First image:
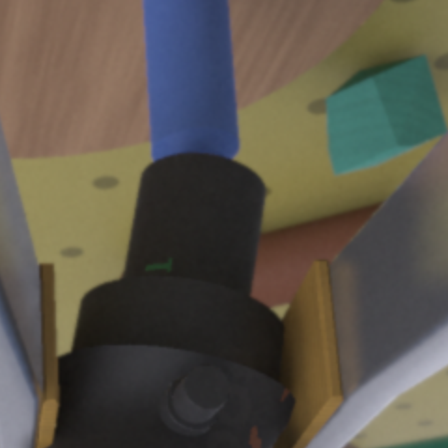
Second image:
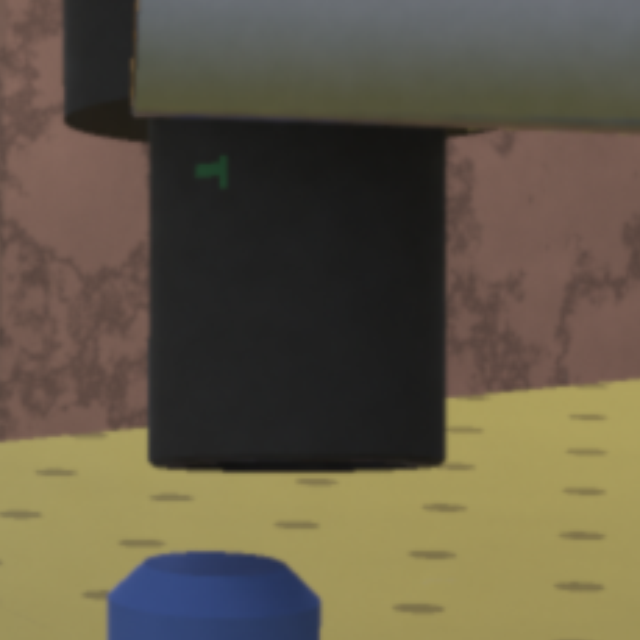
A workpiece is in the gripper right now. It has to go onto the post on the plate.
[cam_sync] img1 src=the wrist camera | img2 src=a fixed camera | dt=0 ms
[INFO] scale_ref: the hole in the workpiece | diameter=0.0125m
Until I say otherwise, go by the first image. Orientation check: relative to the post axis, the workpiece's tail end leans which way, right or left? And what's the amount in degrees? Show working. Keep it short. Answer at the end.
Leading end at [203, 184]
30 mm back along its center line: [168, 394]
If it were straight, that would be at [217, 397]
The difference has a component of 48.3 px left
At about 7.96 px/mm, that's 48.3 / 7.96 = 6.1 mm
Its tail end leans asin(6.1 / 30) = 12° that way, so its leading end points right
Final answer: 12 degrees left

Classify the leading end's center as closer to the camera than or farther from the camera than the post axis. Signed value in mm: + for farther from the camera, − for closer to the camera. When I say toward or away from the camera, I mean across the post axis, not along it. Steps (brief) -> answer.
The first image: leading end at [203, 184], post at [196, 163]
The second image: leading end at [296, 466], post at [214, 563]
Let g be the gap along the axis, d the offset away from the first image's camera, and s the offset to the right in the first image
s ≈ 0.7 mm
In the first image it looks 2.8 mm out along the axis: 0.87 g + 0.49 d = 2.8
In the second image it looks 4.4 mm across the axis (right is positive): -0.97 d + 0.25 s = 4.4
Solving: g = 5.7 mm, d = -4.4 mm
Final answer: -4.4

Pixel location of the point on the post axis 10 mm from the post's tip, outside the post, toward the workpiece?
[200, 229]

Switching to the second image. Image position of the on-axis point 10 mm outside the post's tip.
[219, 390]

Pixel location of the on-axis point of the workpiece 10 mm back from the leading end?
[296, 291]

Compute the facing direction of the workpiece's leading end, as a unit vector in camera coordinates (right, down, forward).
[0.00, 1.00, -0.02]

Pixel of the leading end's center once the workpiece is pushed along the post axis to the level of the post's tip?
[293, 564]

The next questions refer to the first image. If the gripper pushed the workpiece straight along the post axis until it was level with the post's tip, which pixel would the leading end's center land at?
[200, 147]
